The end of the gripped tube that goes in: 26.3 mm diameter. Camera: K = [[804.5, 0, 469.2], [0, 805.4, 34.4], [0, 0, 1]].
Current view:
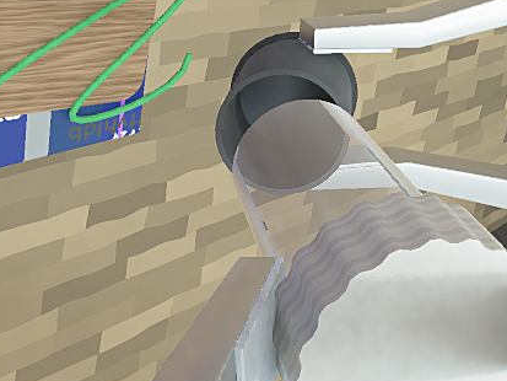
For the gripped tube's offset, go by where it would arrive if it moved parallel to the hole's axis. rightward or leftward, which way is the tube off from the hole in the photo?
rightward
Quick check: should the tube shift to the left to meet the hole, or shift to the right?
It should shift to the left.
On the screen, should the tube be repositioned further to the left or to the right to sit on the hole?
It should be repositioned further to the left.
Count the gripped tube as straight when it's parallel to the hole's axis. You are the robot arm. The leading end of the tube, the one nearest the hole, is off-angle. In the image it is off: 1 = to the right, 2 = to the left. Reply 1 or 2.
2
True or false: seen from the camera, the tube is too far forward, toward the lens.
True
